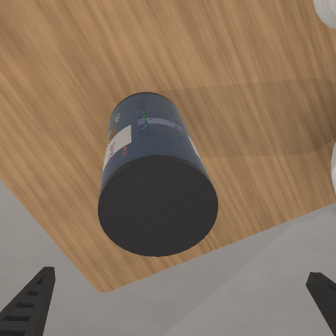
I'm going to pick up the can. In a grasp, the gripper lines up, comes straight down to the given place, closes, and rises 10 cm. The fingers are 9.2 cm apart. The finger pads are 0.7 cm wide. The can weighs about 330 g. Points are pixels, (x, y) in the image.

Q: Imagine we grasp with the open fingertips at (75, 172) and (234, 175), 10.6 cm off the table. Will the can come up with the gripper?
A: Yes.
